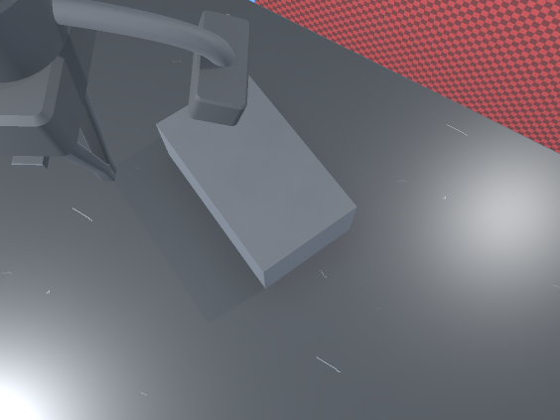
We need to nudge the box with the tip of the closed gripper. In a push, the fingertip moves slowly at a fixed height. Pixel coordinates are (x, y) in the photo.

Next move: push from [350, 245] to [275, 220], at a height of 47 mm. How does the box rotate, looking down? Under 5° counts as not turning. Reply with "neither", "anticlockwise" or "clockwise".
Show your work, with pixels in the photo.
In the photo, it goes mostly left.
The center of mass is at [255, 178]. Projected to the push's height, it's at [254, 172].
The push's line passes below the center of mass.
Pushing left, below the center of mass, turns it clockwise.
Answer: clockwise
